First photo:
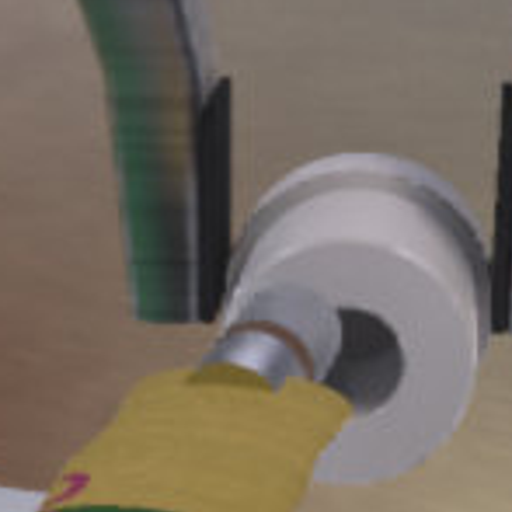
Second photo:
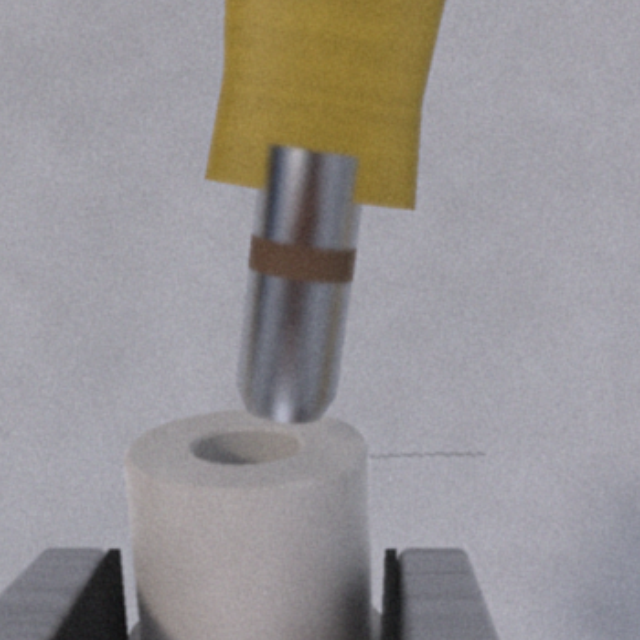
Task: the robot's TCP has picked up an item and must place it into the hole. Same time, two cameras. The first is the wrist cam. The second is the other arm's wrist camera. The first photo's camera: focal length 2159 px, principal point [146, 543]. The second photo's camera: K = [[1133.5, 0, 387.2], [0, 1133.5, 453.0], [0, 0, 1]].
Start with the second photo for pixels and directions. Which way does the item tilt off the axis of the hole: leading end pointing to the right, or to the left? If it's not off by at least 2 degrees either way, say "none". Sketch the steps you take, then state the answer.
Leading end at [283, 411]
20 mm back along its center line: [318, 128]
If it were straight, that would be at [271, 126]
The difference has a component of 46.5 px to the right
At about 14.91 px/mm, that's 46.5 / 14.91 = 3.1 mm
Its tail end leans asin(3.1 / 20) = 9° that way, so its leading end points to the left
Answer: Left
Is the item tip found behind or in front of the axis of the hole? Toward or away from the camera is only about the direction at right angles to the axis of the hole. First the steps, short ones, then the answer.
The second photo: leading end at [283, 411], hole at [247, 444]
The first photo: leading end at [296, 324], hole at [345, 364]
Let g be the gap along the axis, d the offset away from the second photo's camera, and s the offset to the right in the second photo
s ≈ 2.8 mm
In the second photo it looks 2.2 mm out along the axis: 0.94 g + 0.33 d - 0.01 s = 2.2
In the first photo it looks -2.1 mm out along the axis: 0.28 g + 0.92 d + 0.28 s = -2.1
Solving: g = 3.9 mm, d = -4.3 mm
Answer: In front
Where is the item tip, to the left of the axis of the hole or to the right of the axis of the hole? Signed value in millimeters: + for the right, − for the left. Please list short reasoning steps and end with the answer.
Leading end at [283, 411], hole at [247, 444]
Gap along the axis ≈ 3.9 mm
Pushed straight in, it lands at [285, 462]
Its miss has a component of 37.3 px to the right
Scale that way ≈ 13.31 px/mm
Offset = 37.3 / 13.31 = 2.8 mm
Answer: 2.8
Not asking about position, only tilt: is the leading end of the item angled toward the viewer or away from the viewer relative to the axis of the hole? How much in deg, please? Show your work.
If it were straight, the item would be seen about 72° from end-on
It's seen about 75° from end-on
Its tail end leans 75 - 72 = 3° away from the viewer, so its leading end points toward the viewer
Answer: Toward, 3 degrees
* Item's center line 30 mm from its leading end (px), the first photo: [180, 485]
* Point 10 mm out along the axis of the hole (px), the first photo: [337, 405]
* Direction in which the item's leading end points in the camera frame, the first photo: [0.29, -0.40, 0.87]
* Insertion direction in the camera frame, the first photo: [0.14, -0.35, 0.92]
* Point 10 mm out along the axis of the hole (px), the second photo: [240, 317]
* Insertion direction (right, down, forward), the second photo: [0.01, 0.94, 0.34]
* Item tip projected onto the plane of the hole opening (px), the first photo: [300, 310]
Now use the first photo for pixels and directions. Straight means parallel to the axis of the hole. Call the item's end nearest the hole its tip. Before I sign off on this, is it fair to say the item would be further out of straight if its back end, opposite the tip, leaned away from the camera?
Yes
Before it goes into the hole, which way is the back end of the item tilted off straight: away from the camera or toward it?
The back end is tilted 5° away from the camera.
